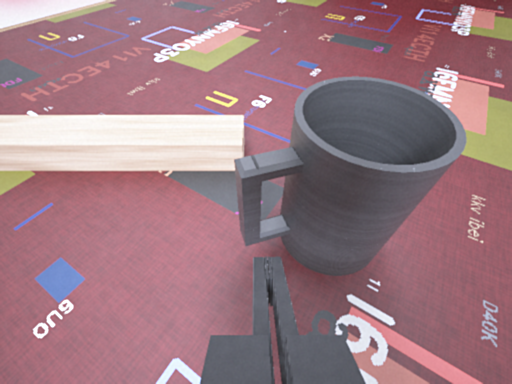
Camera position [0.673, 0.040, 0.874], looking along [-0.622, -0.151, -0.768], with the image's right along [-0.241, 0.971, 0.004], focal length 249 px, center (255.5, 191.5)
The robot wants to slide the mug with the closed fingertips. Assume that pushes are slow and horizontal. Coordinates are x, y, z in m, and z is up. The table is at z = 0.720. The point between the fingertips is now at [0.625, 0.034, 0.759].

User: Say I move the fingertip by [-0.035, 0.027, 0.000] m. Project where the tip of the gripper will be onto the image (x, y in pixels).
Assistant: [328, 221]

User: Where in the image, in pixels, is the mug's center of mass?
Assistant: [332, 194]

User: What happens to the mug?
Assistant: It slides, and turns counterclockwise by about 15° (seen from above).
